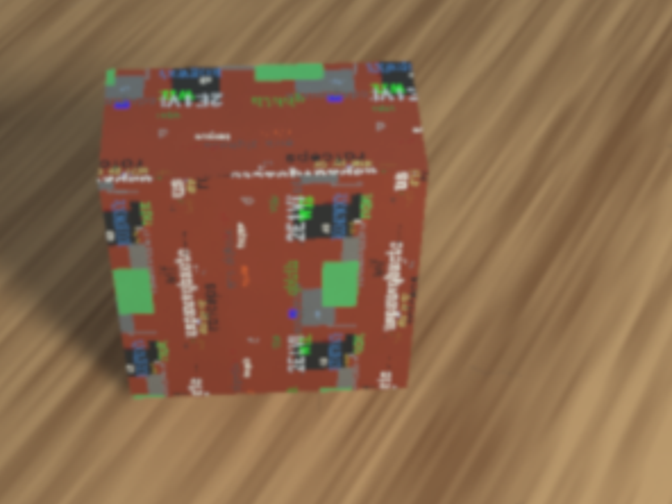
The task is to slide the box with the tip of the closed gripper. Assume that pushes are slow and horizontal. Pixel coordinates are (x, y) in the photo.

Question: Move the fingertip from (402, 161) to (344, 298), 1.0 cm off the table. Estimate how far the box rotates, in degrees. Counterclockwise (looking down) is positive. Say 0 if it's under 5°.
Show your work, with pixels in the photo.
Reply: In the photo, it goes mostly down.
The center of mass is at (264, 237). Projected to the push's height, it's at (267, 314).
The push's line passes right of the center of mass.
Pushing down, right of the center of mass, turns it clockwise.
Answer: -31
